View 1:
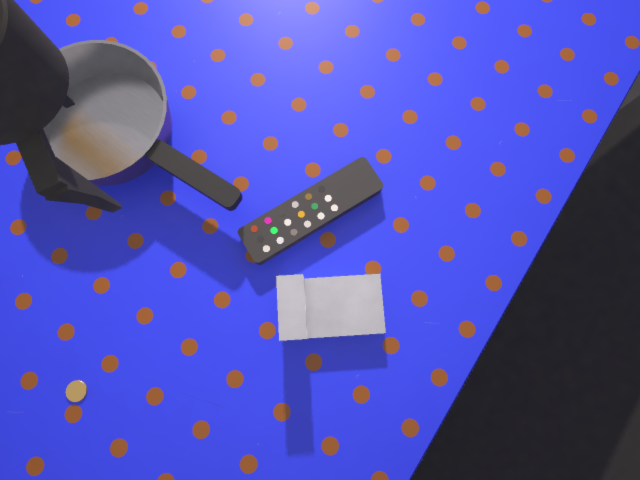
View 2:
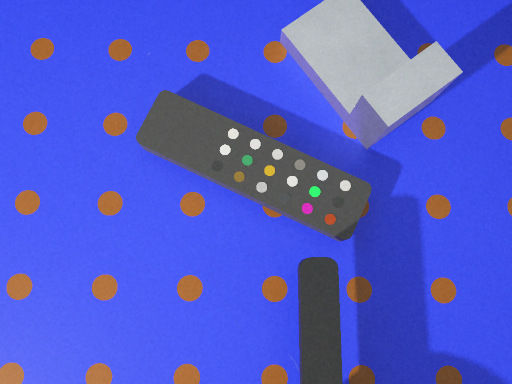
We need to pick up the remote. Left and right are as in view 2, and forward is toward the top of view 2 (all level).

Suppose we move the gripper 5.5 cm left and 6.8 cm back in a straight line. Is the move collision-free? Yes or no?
Yes
